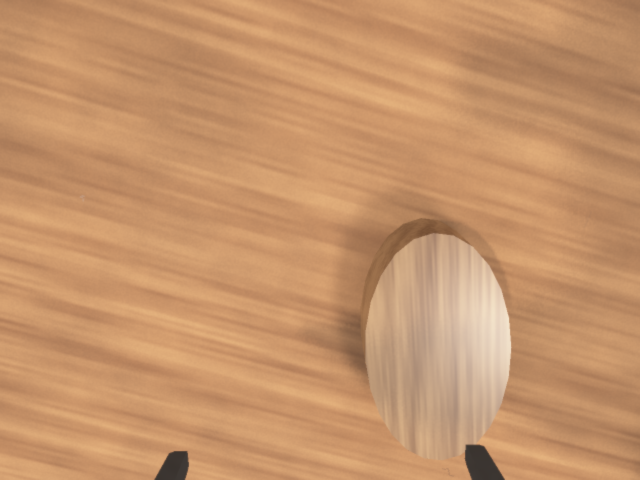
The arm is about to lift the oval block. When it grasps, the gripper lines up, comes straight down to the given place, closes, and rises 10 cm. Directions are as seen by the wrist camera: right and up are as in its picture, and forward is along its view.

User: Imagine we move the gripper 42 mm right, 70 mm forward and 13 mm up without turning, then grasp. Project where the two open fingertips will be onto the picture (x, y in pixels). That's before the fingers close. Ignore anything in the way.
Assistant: (344, 346) and (523, 342)

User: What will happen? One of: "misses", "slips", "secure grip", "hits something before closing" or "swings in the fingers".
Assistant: secure grip

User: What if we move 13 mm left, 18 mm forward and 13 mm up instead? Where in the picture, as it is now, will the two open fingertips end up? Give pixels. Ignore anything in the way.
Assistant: (159, 384) and (401, 378)

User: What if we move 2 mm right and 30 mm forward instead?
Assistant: (219, 417) and (444, 412)
